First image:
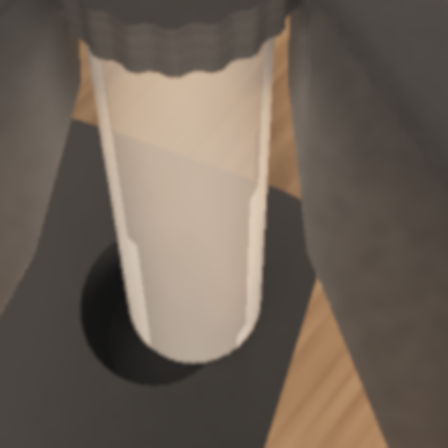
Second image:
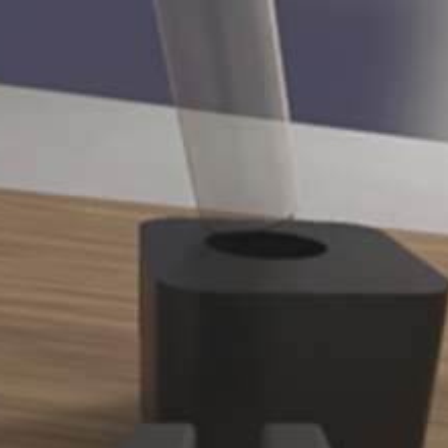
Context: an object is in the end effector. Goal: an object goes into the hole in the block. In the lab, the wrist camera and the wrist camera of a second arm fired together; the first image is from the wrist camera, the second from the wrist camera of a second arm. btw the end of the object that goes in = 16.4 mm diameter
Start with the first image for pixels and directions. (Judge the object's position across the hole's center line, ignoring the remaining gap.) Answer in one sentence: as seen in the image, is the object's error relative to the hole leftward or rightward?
Its error is rightward.
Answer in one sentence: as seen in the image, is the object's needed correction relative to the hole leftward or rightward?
Its needed correction is leftward.
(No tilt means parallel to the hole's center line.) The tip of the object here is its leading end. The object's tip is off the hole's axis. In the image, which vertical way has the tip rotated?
Down
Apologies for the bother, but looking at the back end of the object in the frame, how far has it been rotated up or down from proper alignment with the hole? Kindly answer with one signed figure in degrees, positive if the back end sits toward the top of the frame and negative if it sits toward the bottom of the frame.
+15°
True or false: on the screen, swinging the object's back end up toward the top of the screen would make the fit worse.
True
